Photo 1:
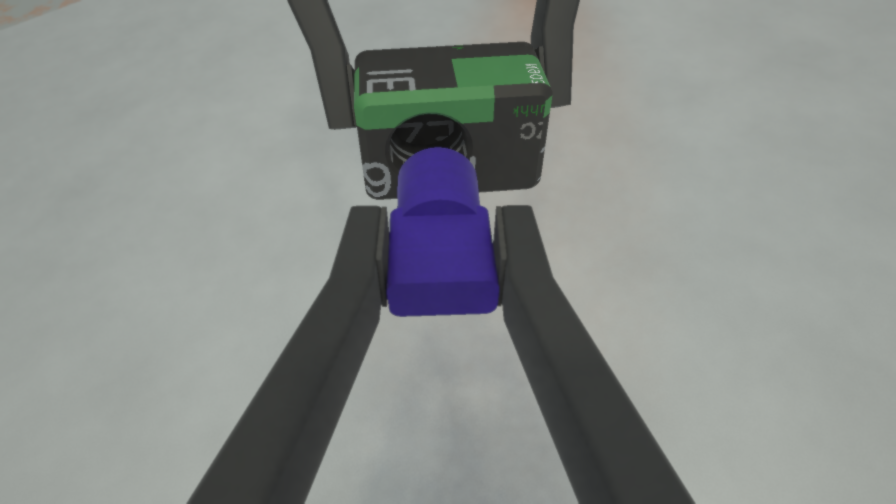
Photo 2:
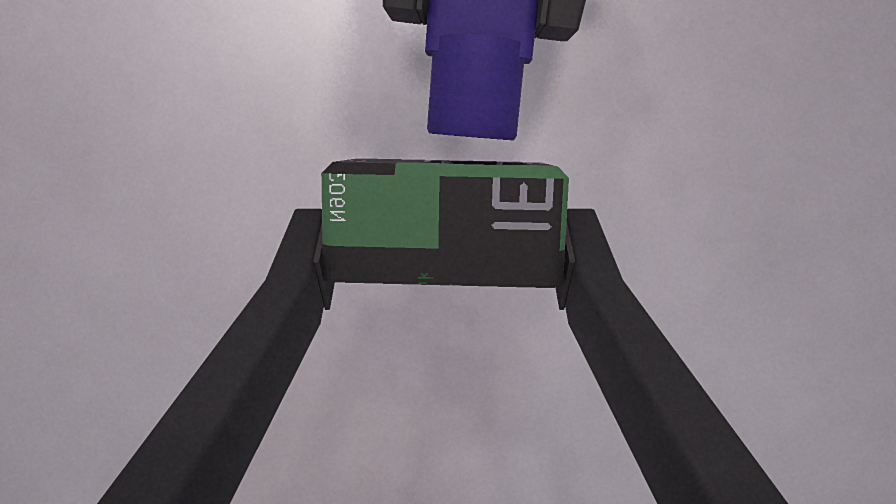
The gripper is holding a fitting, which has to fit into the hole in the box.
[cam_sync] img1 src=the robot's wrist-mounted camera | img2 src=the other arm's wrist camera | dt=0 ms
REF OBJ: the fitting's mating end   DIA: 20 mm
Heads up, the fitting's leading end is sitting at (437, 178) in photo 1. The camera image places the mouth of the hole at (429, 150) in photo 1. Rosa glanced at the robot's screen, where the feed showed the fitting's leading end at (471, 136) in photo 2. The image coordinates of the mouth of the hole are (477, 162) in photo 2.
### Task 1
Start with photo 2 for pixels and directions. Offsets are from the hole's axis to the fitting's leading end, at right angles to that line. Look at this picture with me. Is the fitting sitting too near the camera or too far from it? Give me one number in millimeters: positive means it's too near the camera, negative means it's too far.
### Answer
-5 mm
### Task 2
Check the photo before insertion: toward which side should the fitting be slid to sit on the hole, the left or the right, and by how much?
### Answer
The right, 2 mm
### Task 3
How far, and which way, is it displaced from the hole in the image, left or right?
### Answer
2 mm left
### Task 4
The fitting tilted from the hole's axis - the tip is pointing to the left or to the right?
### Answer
left
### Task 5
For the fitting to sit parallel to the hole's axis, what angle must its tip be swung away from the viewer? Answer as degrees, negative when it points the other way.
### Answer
0
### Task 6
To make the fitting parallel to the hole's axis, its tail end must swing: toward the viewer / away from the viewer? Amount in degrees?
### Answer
0°
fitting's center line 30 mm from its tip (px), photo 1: (441, 264)
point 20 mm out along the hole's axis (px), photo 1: (436, 202)
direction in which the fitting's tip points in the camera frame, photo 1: [-0.04, -0.72, 0.70]
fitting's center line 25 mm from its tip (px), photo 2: (481, 18)
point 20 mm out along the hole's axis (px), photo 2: (480, 66)
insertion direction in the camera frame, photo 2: [-0.02, 0.98, 0.18]
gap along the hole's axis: 6 mm
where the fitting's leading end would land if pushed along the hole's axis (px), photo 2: (470, 162)
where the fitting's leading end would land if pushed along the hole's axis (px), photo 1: (435, 165)
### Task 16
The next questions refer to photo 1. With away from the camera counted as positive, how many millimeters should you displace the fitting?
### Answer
-5 mm
